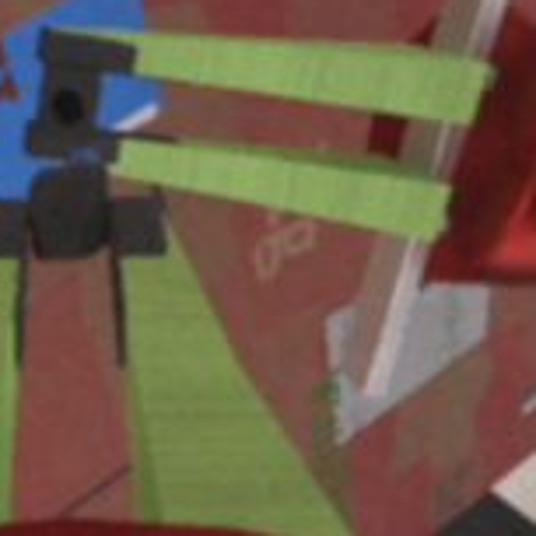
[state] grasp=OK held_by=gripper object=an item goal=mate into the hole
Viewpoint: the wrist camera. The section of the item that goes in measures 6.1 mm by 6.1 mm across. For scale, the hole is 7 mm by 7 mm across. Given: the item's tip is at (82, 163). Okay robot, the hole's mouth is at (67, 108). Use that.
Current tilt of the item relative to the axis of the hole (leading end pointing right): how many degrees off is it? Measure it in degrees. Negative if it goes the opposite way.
3
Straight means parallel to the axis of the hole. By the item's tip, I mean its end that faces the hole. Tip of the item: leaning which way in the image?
Right
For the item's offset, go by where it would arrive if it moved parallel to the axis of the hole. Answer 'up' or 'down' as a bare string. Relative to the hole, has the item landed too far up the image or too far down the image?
down
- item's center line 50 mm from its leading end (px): (63, 235)
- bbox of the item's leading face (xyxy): [64, 145, 99, 181]
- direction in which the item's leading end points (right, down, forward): [0.07, -0.37, 0.92]
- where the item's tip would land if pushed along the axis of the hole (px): (83, 135)
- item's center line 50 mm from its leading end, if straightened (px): (80, 239)
